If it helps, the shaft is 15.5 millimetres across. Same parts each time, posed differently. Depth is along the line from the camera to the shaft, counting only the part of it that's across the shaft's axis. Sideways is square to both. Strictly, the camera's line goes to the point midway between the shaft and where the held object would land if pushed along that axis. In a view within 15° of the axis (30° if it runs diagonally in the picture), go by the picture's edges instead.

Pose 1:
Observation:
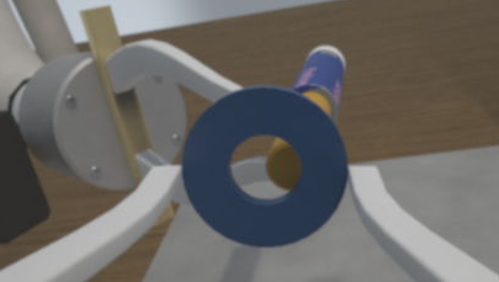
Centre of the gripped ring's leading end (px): [266, 165]
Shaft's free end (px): [292, 168]
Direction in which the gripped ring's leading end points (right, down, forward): [-0.01, -0.26, 0.96]

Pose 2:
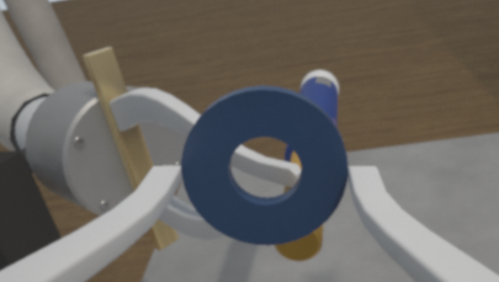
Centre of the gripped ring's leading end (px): [266, 165]
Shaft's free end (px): [297, 243]
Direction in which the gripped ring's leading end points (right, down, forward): [-0.02, -0.35, 0.94]

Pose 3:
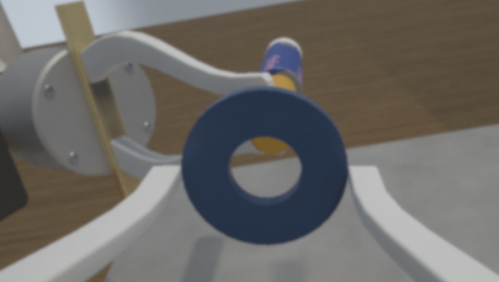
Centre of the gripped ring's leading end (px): [266, 165]
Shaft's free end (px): [271, 133]
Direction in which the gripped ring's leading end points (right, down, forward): [-0.02, -0.35, 0.94]

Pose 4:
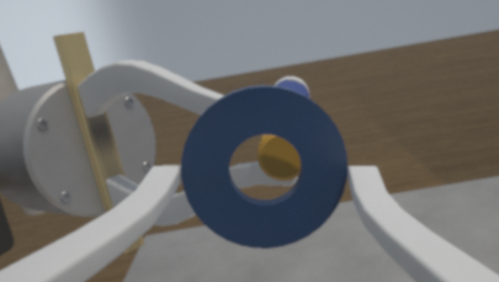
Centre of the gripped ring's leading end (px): [265, 166]
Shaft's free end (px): [283, 156]
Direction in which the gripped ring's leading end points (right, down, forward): [-0.12, -0.23, 0.97]

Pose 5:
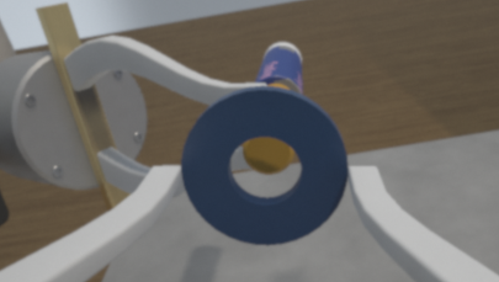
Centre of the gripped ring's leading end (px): [266, 165]
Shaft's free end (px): [268, 152]
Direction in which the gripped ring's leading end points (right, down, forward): [-0.02, -0.35, 0.94]

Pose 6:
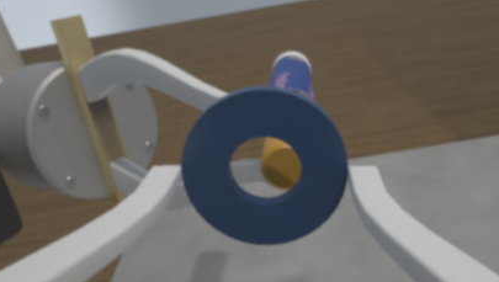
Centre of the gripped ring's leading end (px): [266, 165]
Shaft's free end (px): [285, 168]
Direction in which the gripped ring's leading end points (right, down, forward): [-0.02, -0.35, 0.94]
